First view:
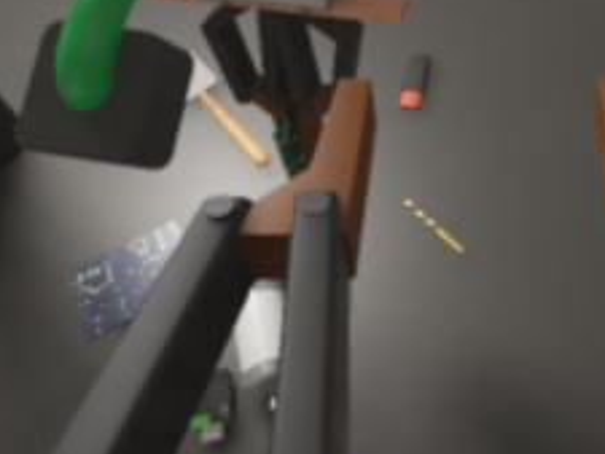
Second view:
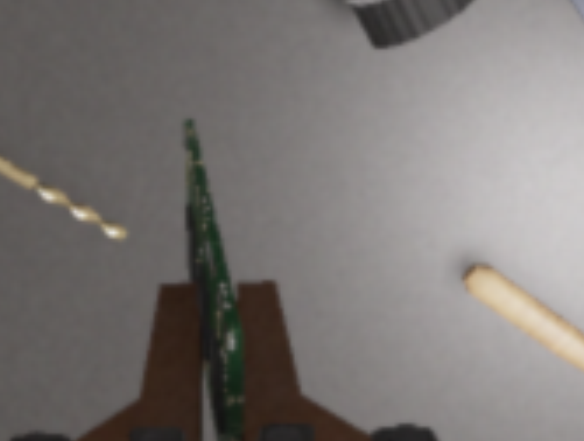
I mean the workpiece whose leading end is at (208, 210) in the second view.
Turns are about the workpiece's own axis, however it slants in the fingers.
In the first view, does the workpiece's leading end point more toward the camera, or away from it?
Toward
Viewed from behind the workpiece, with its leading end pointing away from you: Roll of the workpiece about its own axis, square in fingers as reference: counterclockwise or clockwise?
Clockwise
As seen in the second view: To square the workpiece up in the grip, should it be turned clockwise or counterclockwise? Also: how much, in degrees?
Clockwise, 7°
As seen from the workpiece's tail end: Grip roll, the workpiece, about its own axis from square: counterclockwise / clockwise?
Clockwise
